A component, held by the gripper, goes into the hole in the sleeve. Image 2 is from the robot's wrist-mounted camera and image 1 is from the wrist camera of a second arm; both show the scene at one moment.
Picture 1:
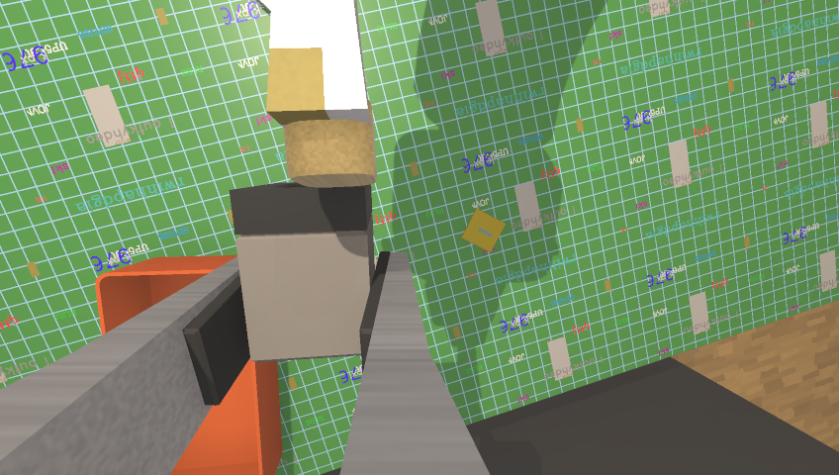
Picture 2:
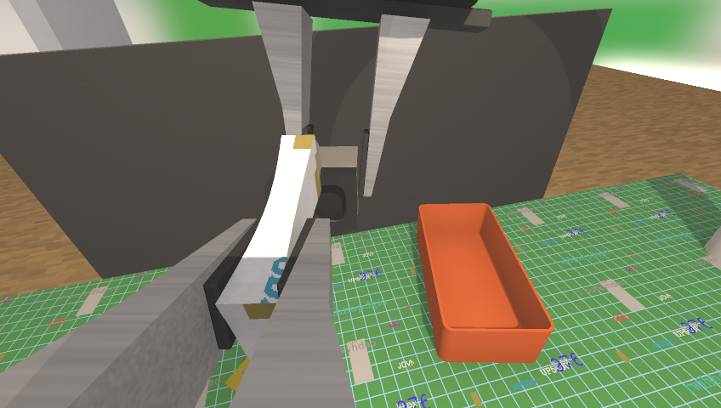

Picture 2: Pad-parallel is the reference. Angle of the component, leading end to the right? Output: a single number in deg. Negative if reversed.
-1.4
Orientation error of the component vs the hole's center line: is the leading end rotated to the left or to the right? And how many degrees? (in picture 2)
left, 4.3 degrees
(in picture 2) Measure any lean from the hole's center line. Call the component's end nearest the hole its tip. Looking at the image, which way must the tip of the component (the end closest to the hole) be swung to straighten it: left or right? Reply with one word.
right
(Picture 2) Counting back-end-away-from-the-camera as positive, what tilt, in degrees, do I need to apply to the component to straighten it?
-8.0 degrees
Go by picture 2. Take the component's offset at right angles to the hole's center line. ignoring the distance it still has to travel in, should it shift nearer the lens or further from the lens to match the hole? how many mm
further from the lens, 18 mm
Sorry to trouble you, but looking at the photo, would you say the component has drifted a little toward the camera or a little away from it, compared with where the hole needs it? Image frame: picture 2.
toward
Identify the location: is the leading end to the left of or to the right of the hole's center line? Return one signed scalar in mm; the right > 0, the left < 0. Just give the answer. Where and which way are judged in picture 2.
-14
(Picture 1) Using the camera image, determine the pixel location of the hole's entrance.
(314, 184)
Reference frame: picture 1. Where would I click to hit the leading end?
(336, 181)
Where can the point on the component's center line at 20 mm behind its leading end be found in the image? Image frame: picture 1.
(326, 30)
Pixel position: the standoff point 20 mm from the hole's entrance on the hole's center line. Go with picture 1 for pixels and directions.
(305, 73)
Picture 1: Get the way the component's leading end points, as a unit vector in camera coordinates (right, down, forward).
[0.06, 1.00, 0.05]
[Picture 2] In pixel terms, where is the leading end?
(305, 155)
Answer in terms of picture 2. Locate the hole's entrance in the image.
(330, 204)
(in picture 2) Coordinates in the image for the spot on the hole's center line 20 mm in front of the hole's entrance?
(324, 235)
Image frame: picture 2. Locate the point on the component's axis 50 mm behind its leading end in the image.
(277, 271)
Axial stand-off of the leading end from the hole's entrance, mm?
1 mm
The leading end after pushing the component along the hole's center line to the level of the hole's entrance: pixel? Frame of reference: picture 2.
(305, 153)
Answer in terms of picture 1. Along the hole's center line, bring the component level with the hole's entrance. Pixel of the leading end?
(337, 191)
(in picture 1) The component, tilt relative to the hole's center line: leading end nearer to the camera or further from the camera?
nearer
